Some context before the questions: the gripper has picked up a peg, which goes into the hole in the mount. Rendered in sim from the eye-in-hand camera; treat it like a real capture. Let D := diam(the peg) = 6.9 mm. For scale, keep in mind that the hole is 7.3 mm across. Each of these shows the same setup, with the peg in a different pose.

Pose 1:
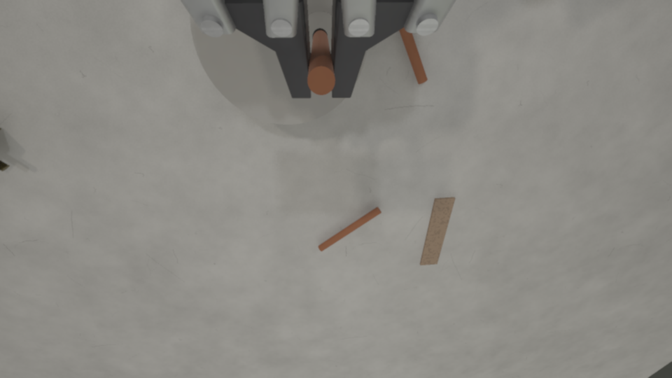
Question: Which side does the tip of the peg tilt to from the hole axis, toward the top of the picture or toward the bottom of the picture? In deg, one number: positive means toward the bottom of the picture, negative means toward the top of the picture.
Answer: 0
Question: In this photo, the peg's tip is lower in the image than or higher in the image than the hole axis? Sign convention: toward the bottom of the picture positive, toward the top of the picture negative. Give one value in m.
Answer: 0.000
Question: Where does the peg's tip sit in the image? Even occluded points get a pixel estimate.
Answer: [320, 39]
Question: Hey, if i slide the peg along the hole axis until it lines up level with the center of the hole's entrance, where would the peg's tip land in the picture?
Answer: [320, 37]
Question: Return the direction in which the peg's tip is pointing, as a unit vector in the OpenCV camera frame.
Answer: [-0.02, -0.59, 0.80]
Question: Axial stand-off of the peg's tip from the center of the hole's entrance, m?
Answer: Can't tell exactly from nearly end-on: about 0.000 to 0.013 m. A side view would settle it.

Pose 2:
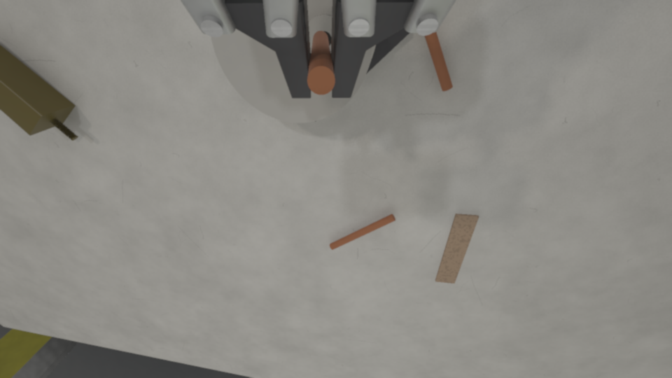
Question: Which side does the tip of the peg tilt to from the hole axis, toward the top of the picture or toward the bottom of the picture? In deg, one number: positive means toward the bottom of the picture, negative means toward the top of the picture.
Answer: 1
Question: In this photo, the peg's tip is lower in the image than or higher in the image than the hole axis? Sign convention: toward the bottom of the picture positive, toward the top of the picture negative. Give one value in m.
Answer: -0.001
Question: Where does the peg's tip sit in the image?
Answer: [320, 39]
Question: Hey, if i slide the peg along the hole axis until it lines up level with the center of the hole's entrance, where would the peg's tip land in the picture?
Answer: [324, 36]
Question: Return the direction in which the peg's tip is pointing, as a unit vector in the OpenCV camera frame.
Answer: [-0.02, -0.59, 0.81]
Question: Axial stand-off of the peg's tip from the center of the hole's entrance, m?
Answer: Can't tell exactly from nearly end-on: about 0.000 to 0.015 m. A side view would settle it.

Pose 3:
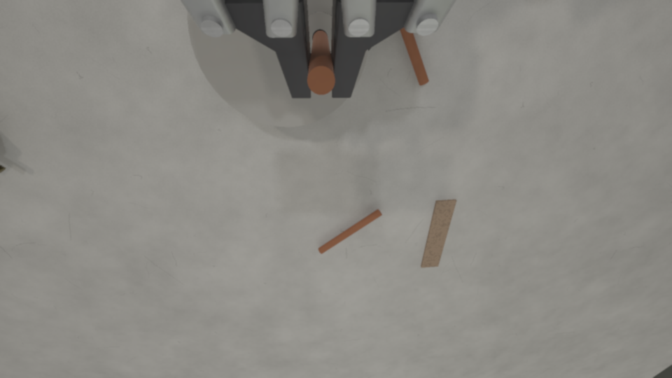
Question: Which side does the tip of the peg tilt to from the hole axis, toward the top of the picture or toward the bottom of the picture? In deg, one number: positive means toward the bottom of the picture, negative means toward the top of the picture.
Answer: 0
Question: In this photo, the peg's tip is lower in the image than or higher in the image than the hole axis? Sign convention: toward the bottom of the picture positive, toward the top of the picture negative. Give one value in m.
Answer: 0.000
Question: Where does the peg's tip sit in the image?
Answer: [320, 39]
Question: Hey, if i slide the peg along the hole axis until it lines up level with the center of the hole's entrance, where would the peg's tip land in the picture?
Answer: [320, 38]
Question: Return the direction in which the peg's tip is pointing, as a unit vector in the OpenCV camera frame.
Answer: [-0.02, -0.59, 0.81]
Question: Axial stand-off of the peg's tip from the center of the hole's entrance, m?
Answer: Can't tell exactly from nearly end-on: about 0.000 to 0.010 m. A side view would settle it.

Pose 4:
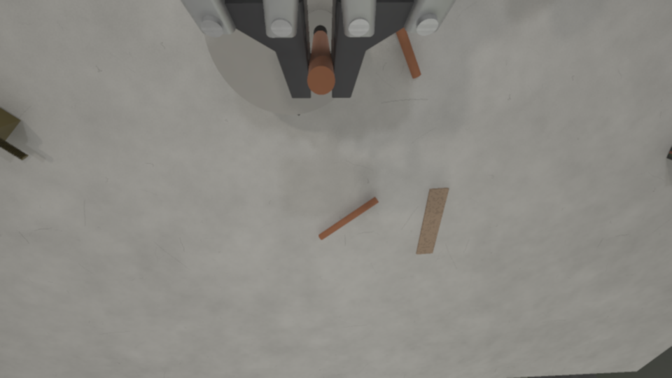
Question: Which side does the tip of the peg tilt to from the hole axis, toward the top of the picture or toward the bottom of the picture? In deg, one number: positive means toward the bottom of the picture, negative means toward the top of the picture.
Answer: 0
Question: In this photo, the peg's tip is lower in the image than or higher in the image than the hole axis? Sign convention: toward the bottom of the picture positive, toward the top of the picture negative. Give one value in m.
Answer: 0.000
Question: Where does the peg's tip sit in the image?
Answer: [320, 39]
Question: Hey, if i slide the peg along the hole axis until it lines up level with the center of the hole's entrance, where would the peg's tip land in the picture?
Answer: [320, 33]
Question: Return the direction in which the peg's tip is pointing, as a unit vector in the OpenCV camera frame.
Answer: [-0.02, -0.59, 0.81]
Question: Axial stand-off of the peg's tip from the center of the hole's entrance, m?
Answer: Can't tell exactly from nearly end-on: about 0.012 to 0.030 m. A side view would settle it.

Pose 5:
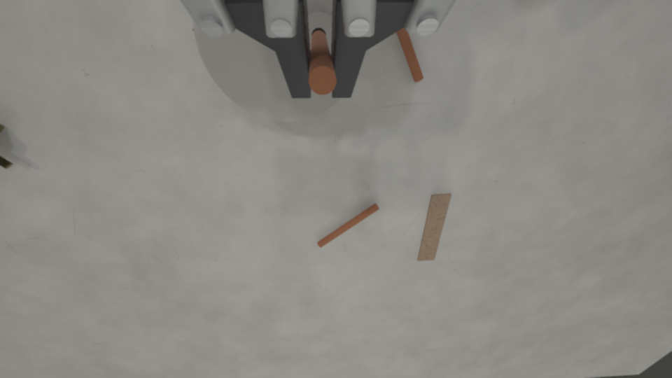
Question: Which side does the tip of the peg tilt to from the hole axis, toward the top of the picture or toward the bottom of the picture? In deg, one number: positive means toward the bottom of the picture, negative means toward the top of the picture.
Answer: 0
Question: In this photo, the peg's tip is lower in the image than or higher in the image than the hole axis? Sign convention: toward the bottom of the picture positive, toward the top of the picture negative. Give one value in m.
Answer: 0.000
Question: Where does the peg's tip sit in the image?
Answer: [318, 39]
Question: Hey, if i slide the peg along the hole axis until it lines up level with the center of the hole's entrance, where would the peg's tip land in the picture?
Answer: [318, 35]
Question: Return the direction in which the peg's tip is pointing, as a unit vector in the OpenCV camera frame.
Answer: [-0.04, -0.59, 0.81]
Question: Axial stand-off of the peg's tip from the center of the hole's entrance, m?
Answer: Can't tell exactly from nearly end-on: about 0.002 to 0.019 m. A side view would settle it.

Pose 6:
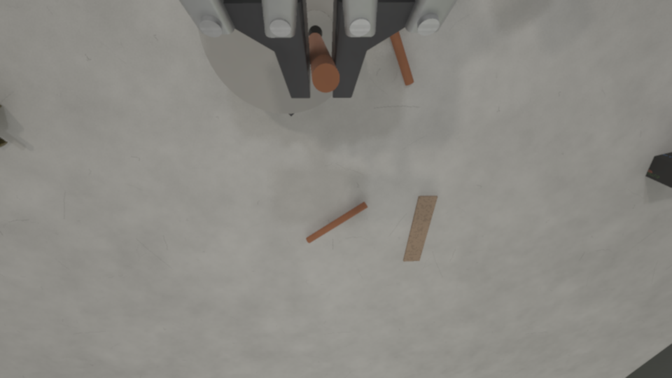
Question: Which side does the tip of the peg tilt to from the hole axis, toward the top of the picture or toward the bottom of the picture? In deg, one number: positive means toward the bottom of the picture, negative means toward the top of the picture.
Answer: 0
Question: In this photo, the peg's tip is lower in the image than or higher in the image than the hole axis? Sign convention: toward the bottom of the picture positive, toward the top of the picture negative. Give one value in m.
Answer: 0.001
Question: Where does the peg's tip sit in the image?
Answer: [315, 41]
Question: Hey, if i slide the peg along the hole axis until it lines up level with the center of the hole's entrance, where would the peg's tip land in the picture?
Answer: [315, 36]
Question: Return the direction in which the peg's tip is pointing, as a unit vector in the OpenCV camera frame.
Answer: [-0.07, -0.57, 0.82]
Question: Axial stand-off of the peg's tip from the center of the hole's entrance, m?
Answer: Can't tell exactly from nearly end-on: about 0.013 to 0.030 m. A side view would settle it.

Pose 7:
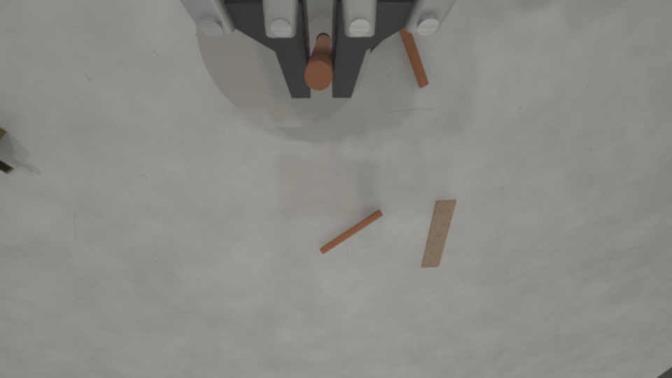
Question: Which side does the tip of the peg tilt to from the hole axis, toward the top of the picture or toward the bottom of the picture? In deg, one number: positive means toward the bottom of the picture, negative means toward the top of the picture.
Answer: 1
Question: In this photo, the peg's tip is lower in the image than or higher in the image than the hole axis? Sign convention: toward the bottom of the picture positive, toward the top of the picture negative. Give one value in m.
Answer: 0.000
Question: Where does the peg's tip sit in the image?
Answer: [323, 43]
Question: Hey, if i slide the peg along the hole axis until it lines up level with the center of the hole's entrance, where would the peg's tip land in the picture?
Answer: [323, 41]
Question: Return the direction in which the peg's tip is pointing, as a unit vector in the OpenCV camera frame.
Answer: [0.01, -0.56, 0.83]
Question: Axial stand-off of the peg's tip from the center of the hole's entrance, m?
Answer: Can't tell exactly from nearly end-on: about 0.000 to 0.015 m. A side view would settle it.

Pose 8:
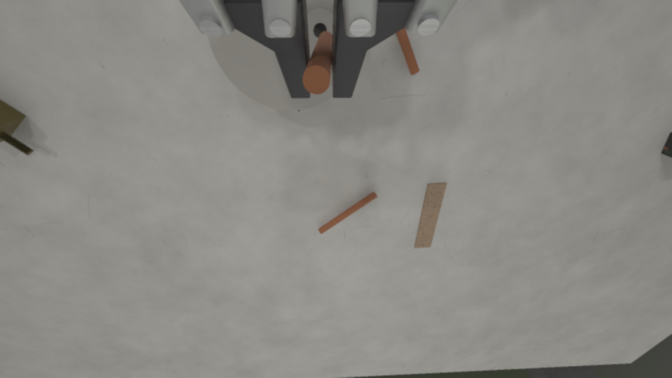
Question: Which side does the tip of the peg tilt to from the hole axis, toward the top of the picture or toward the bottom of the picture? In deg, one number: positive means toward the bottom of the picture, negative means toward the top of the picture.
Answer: 1
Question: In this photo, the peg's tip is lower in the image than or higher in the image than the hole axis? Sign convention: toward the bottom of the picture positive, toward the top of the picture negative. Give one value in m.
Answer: 0.000
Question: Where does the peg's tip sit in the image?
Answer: [326, 39]
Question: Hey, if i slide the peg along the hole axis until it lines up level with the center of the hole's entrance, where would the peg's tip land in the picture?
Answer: [325, 31]
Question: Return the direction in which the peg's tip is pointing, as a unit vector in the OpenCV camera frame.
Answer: [0.03, -0.59, 0.81]
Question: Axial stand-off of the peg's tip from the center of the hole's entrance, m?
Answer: Can't tell exactly from nearly end-on: about 0.017 to 0.035 m. A side view would settle it.
